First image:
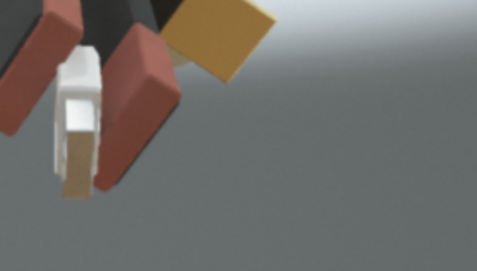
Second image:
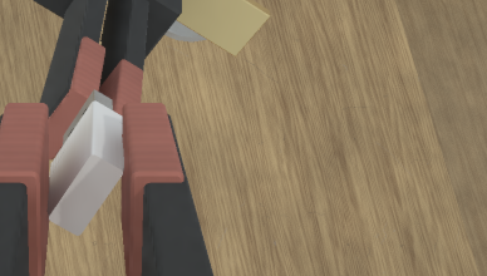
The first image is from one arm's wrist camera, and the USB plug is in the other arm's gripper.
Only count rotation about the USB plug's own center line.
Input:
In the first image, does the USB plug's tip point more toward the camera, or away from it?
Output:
Toward
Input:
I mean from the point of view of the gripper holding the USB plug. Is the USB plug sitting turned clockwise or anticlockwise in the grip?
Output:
Clockwise
